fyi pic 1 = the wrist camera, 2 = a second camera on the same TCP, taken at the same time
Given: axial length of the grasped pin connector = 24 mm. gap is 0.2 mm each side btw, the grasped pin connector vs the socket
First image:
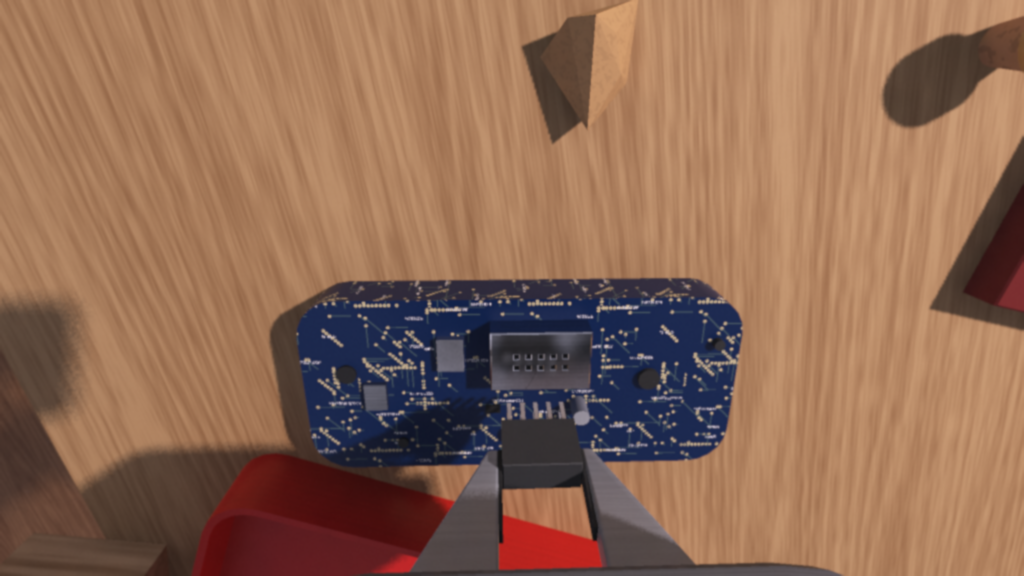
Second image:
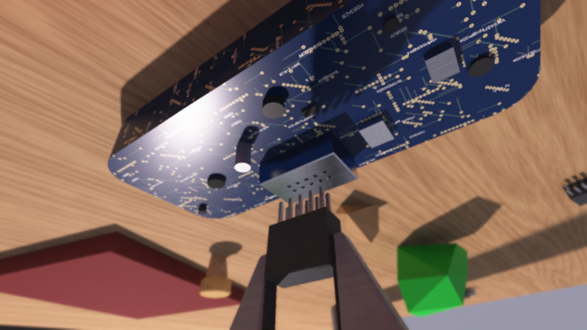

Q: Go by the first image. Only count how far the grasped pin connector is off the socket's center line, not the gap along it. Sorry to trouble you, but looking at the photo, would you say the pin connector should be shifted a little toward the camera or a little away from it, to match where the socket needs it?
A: toward

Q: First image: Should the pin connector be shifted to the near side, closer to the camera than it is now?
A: Yes

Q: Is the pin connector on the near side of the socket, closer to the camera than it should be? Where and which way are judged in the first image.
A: No

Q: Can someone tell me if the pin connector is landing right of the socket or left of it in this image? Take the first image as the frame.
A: It's landing left of it.

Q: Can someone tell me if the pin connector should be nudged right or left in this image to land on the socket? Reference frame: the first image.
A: It should be nudged right.

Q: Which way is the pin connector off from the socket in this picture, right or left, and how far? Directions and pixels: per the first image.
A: Left, 3.5 mm

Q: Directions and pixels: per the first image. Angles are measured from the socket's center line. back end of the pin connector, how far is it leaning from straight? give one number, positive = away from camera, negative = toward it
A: +7°

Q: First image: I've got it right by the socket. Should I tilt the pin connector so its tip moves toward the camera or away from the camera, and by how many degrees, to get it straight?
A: Tip away from the camera, 7°
